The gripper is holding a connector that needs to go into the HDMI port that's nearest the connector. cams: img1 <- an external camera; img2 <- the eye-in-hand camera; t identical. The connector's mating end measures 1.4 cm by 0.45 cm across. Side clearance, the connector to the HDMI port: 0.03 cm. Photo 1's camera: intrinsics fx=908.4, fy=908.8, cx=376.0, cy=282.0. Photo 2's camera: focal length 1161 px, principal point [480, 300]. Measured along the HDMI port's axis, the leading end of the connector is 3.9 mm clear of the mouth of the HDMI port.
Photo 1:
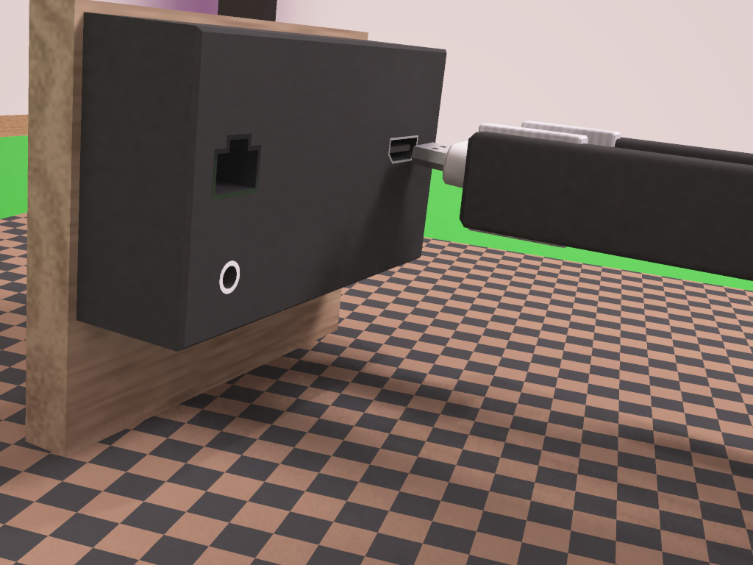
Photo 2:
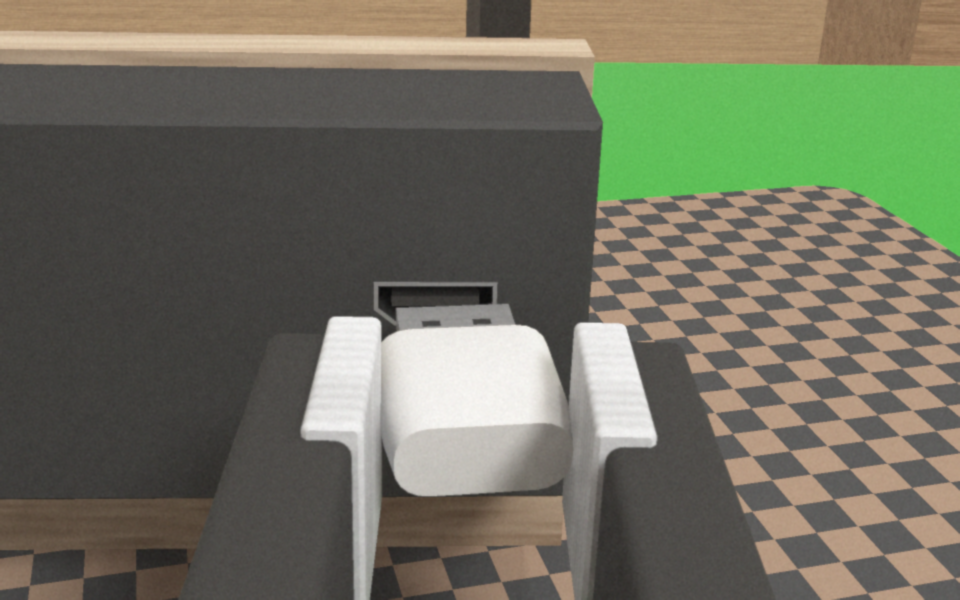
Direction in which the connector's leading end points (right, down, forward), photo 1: [-0.91, -0.26, 0.32]
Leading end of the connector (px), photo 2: [452, 320]
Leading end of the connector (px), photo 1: [420, 153]
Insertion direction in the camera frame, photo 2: [-0.05, -0.44, 0.90]
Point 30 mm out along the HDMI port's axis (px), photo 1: [521, 169]
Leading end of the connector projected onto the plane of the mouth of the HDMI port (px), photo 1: [406, 150]

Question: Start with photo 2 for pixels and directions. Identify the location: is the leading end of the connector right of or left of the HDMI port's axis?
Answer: Right

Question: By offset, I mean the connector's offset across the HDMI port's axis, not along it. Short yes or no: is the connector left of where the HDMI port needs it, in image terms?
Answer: No
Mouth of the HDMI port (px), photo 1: [403, 149]
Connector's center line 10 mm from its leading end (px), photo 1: [460, 162]
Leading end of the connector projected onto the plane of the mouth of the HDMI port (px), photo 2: [451, 306]

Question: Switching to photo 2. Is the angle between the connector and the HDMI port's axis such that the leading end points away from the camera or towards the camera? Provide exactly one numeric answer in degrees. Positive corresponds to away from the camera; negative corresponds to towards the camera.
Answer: -4
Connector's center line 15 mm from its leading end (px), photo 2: [467, 387]
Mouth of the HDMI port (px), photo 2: [435, 304]

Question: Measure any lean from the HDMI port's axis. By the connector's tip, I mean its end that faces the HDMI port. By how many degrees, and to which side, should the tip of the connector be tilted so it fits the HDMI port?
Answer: 5° to the right

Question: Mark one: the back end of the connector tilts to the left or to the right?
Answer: right

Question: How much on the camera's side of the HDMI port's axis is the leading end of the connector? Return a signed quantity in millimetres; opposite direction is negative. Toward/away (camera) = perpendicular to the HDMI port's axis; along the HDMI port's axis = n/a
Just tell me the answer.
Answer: 0

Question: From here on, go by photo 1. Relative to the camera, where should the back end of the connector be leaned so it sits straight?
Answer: Toward the camera
